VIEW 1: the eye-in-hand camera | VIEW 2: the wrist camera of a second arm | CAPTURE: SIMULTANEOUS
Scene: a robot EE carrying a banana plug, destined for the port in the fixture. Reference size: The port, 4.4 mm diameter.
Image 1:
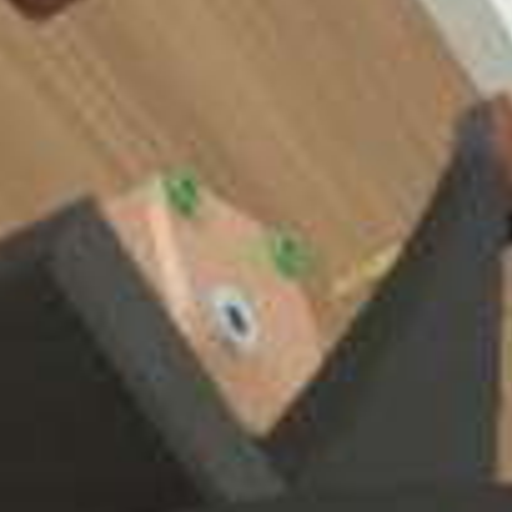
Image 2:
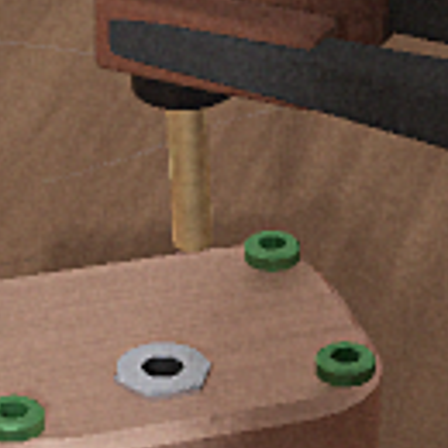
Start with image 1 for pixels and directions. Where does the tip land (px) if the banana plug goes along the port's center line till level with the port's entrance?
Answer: (245, 347)
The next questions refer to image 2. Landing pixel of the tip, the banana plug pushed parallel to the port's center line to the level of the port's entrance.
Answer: (195, 358)
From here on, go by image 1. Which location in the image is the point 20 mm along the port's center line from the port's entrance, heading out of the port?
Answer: (373, 248)
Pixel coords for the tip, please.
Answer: (336, 300)
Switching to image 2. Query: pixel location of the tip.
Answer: (193, 246)
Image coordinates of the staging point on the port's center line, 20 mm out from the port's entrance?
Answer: (157, 193)
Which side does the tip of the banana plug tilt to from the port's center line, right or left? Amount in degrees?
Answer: 1° right
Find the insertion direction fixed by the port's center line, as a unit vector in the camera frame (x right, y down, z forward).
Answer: [-0.02, 0.77, 0.63]
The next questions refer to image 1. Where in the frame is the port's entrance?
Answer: (236, 319)
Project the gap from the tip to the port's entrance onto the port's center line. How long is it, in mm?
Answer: 13 mm
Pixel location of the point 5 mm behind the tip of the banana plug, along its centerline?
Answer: (370, 280)
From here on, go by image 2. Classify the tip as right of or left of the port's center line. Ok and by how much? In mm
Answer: 3 mm right
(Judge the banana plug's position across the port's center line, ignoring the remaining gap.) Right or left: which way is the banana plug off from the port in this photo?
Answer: It's off to the right.
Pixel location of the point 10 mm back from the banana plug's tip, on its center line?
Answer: (188, 158)
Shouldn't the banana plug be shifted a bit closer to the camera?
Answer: Yes
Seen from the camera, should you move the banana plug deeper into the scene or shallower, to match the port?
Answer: Shallower
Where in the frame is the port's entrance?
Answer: (162, 367)
